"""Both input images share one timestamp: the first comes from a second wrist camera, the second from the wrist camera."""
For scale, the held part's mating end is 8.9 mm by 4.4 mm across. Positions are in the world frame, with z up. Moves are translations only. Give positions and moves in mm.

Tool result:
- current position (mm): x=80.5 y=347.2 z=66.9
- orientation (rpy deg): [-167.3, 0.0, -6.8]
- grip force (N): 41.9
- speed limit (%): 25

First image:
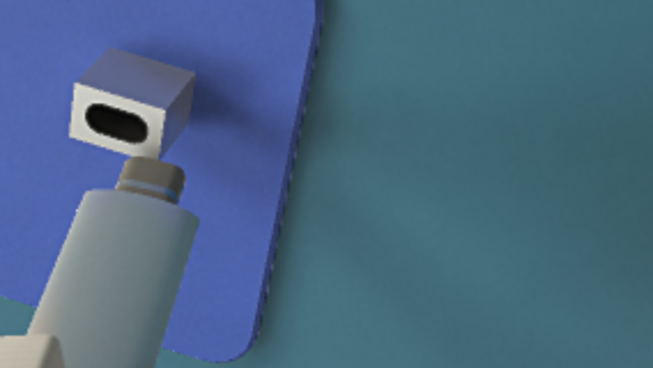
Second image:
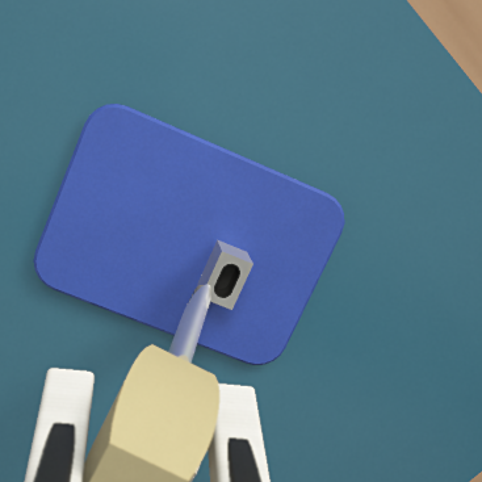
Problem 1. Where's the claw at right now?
x=80.5 y=347.2 z=66.9
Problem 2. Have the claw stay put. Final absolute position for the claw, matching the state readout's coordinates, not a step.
x=80.5 y=347.2 z=66.9
